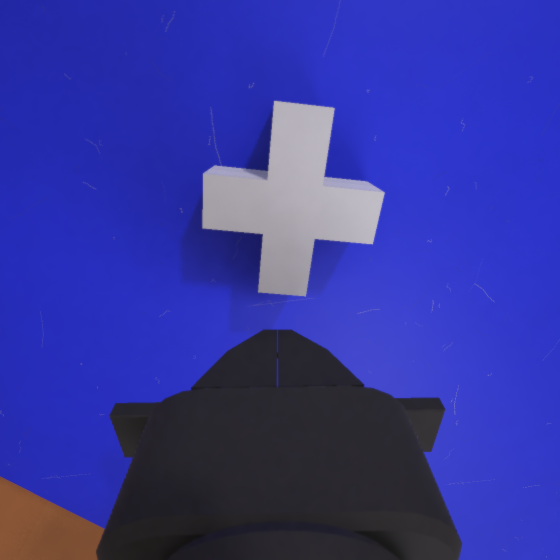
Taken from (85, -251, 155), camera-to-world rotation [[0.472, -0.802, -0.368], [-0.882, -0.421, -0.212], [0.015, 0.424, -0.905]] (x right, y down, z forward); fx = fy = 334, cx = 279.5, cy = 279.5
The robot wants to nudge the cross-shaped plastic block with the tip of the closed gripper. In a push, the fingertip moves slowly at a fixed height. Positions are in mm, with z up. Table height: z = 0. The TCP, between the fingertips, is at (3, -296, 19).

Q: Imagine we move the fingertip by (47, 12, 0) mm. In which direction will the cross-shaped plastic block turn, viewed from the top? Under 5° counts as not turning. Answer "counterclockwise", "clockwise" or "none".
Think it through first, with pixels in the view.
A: The push goes from (277, 334) to (303, 242).
In the view, it goes mostly up.
The center of mass is at (290, 203).
The push's line passes right of the center of mass.
Pushing up, right of the center of mass, turns it counterclockwise.
Answer: counterclockwise

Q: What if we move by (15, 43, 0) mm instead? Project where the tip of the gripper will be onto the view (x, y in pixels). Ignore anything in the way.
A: (206, 271)

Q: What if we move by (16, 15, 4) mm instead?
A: (265, 299)
